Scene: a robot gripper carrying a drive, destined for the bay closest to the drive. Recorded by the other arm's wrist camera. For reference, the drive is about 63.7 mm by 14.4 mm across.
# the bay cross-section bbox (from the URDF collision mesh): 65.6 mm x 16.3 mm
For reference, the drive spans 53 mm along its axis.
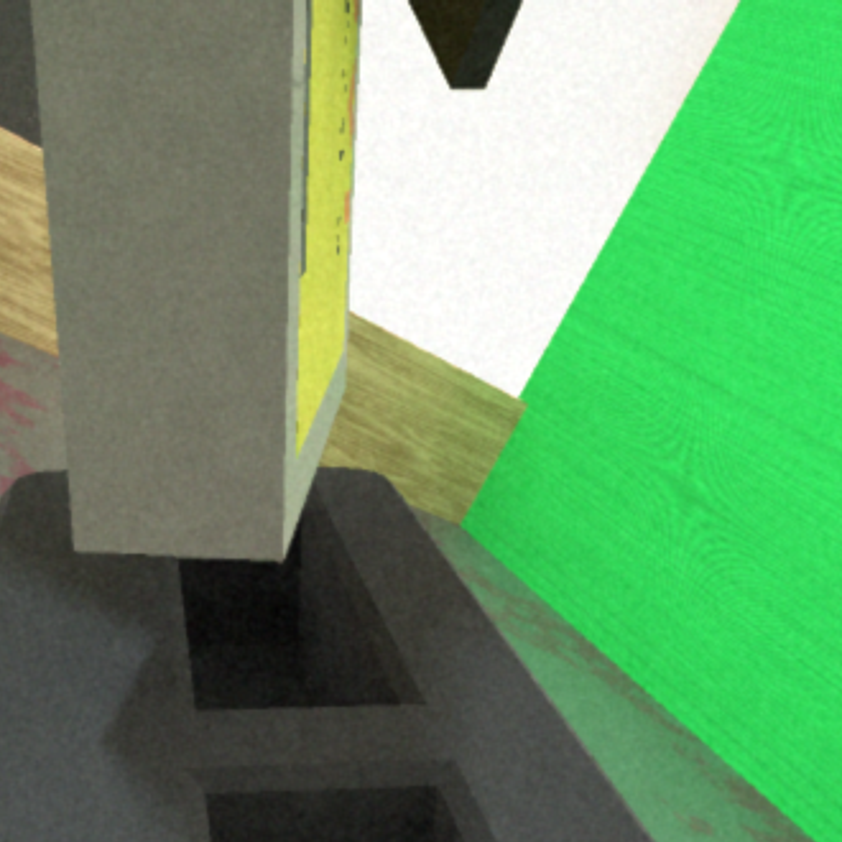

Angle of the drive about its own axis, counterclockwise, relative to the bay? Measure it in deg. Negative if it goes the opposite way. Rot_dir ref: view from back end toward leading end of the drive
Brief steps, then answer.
Across its leading end, its midline runs from [163, 447] to [321, 454]
Matched to the bay, that would run from [162, 451] to [321, 450]
So it's rolled about 13° clockwise
Answer: -13
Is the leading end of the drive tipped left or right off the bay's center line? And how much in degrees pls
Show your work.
Leading end at [242, 451]
30 mm back along its center line: [242, 37]
If it were straight, that would be at [242, 37]
The difference has a component of 0.0 px right
At about 13.13 px/mm, that's 0.0 / 13.13 = 0.0 mm
Its back end leans asin(0.0 / 30) = 0° that way
Answer: 0°
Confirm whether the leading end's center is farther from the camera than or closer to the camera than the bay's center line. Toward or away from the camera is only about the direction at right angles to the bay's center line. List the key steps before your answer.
Leading end at [242, 451], bay at [261, 567]
Gap along the axis ≈ 12.3 mm
Pushed straight in, it lands at [242, 585]
Its miss has a component of 18.2 px closer to the camera
Scale that way ≈ 3.25 px/mm
Offset = 18.2 / 3.25 = 5.6 mm
Answer: closer
